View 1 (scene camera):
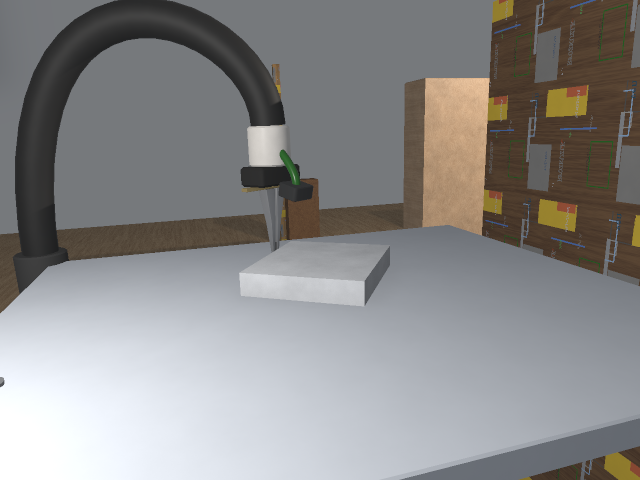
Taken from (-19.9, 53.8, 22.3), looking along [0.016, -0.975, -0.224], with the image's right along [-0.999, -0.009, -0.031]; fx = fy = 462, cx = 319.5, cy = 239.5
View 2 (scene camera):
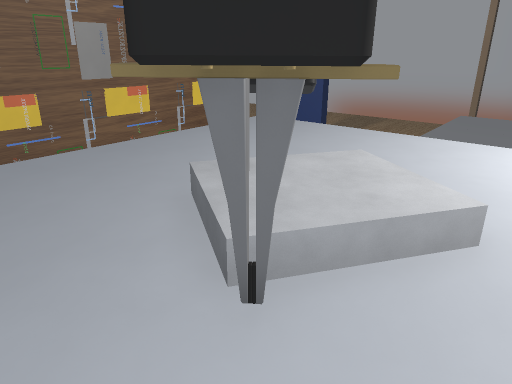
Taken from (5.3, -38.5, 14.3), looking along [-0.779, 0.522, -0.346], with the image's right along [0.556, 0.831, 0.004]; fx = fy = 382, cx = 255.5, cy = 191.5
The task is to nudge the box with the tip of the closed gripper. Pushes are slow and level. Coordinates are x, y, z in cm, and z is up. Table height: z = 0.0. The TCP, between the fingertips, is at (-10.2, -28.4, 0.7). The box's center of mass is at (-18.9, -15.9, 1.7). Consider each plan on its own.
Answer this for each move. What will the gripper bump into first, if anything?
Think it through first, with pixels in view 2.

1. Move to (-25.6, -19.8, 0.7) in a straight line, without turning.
Path of the gripper's tip: (252, 302) to (239, 194)
Height above the table: 0.7 cm to 0.7 cm
After 2.4 cm, a finger hits the box at (236, 237).
Answer: The box

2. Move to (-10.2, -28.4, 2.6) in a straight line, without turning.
Path of the gripper's tip: (252, 302) to (252, 273)
Height above the table: 0.7 cm to 2.6 cm
Nothing is in the way.
Answer: Nothing
